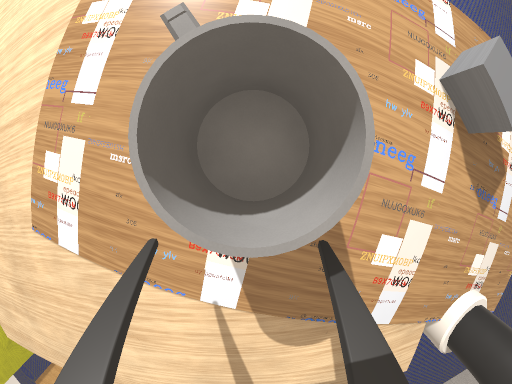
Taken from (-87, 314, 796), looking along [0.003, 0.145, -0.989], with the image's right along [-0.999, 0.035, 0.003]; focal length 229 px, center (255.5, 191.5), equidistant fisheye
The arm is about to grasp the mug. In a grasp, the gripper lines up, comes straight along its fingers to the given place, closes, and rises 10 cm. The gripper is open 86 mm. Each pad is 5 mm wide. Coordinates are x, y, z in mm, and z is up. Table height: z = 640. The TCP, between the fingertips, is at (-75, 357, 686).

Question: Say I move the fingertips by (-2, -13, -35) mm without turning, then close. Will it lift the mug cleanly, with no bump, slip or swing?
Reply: No

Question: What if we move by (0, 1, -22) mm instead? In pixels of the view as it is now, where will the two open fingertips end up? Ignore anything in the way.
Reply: (171, 230) and (308, 231)

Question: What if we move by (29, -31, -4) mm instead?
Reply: (112, 186) and (261, 186)

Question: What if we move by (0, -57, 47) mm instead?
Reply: (89, 122) and (360, 113)

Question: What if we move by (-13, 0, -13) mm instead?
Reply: (186, 234) and (333, 233)

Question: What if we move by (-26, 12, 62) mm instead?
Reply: (168, 345) and (425, 324)

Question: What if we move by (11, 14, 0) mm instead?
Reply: (145, 263) and (297, 268)
